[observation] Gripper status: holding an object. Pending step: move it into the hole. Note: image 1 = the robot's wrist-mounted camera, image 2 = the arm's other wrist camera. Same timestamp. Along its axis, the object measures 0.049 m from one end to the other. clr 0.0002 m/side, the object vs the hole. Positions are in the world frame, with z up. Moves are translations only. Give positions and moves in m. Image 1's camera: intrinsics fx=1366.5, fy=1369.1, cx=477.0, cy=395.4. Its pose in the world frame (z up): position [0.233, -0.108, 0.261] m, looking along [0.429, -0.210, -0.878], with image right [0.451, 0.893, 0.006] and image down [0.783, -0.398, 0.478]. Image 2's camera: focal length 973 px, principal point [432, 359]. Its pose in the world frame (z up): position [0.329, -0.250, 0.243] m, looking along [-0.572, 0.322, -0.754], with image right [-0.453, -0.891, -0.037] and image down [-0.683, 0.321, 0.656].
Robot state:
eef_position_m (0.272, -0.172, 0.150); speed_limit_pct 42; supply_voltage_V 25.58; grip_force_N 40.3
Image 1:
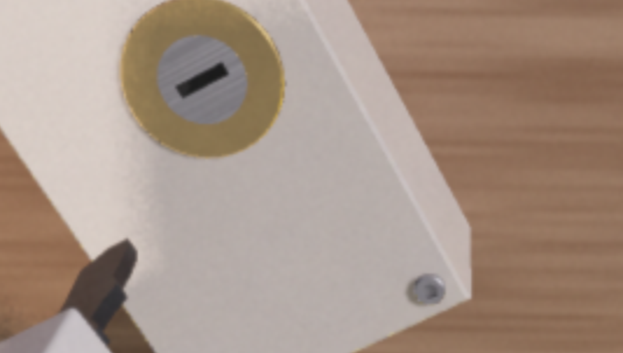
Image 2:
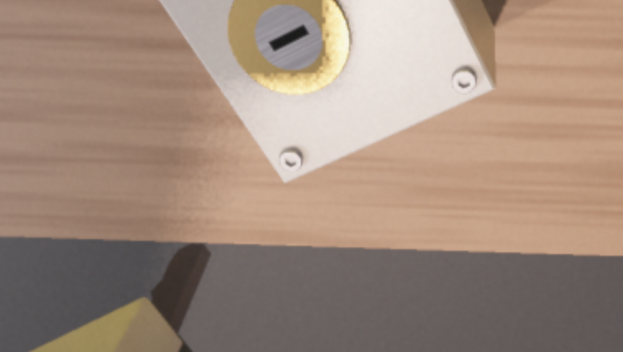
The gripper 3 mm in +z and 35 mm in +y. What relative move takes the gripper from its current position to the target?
(0.000, 0.035, 0.003)

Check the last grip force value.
40.3 N

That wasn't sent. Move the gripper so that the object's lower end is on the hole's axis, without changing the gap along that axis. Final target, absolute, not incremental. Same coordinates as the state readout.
(0.272, -0.177, 0.150)
